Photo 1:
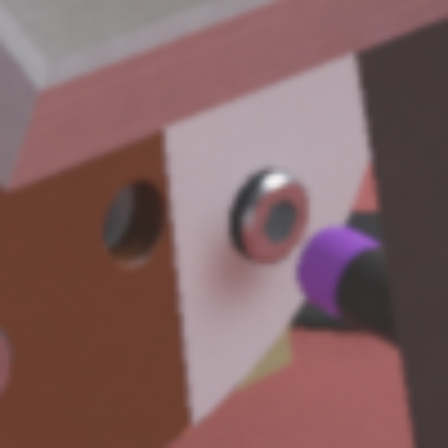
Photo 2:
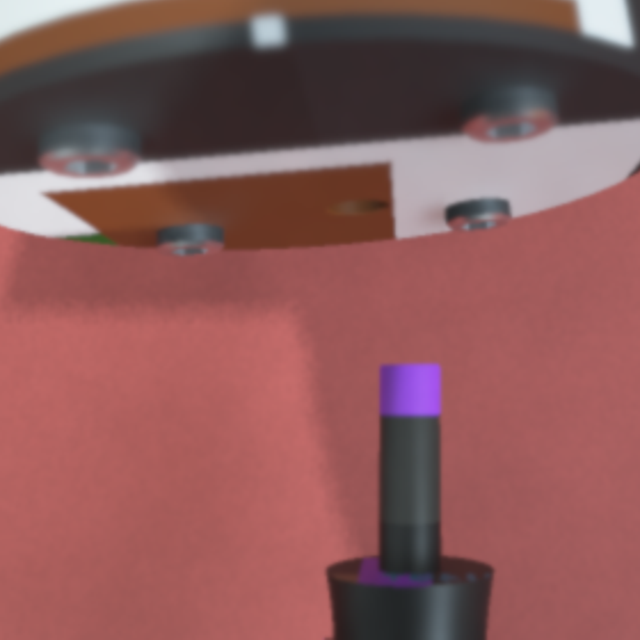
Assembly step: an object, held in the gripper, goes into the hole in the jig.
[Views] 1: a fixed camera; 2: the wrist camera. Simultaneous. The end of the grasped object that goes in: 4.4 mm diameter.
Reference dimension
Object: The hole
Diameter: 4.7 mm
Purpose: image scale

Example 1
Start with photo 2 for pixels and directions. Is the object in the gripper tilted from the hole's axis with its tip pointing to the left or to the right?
right
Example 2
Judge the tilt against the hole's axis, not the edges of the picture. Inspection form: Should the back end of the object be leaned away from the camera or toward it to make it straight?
The back end should be leaned 3° toward the camera.
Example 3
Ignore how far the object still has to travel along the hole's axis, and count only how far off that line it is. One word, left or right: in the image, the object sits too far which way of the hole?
right
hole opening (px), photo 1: (135, 223)
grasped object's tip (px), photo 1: (325, 262)
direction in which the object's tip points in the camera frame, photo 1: [-0.66, -0.46, 0.59]
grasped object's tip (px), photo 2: (409, 365)
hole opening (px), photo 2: (358, 207)
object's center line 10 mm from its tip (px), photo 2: (409, 513)
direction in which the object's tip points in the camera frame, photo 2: [0.00, -0.95, 0.30]
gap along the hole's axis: 12.0 mm
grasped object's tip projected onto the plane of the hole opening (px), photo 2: (395, 204)
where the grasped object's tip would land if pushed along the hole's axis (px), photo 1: (173, 203)
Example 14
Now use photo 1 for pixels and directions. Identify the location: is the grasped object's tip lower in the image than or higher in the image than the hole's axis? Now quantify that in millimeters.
1.8 mm higher
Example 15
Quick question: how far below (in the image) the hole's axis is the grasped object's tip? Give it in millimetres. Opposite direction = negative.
-1.8
